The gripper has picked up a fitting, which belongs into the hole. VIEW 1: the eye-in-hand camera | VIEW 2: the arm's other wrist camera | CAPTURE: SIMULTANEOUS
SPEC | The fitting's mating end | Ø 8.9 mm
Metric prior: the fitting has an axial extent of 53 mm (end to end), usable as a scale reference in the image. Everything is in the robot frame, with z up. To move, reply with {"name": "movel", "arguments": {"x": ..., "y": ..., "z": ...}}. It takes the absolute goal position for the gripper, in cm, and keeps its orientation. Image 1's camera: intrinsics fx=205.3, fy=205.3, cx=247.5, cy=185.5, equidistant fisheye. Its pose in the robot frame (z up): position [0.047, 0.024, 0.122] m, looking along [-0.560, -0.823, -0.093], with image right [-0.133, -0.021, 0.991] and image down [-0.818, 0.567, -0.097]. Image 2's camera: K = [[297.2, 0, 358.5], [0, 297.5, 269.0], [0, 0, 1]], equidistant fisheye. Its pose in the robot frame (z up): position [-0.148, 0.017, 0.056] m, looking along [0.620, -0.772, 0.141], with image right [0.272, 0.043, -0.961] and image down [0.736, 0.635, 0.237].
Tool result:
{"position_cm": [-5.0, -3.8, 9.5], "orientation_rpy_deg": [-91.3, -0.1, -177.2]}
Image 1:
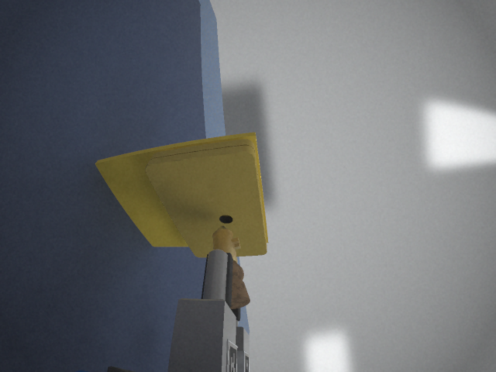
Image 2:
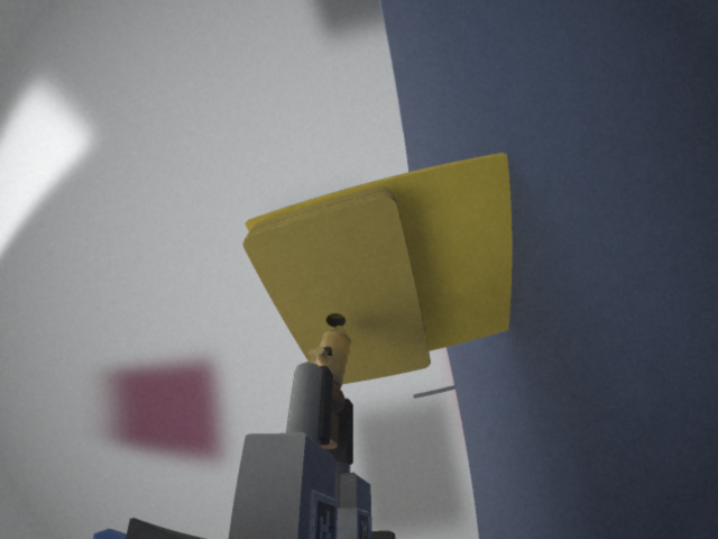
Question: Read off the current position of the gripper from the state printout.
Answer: [-5.0, -3.8, 9.5]

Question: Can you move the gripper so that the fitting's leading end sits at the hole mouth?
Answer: {"name": "movel", "arguments": {"x": -4.9, "y": -4.4, "z": 9.8}}

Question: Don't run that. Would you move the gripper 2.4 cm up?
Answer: {"name": "movel", "arguments": {"x": -5.0, "y": -3.8, "z": 11.9}}
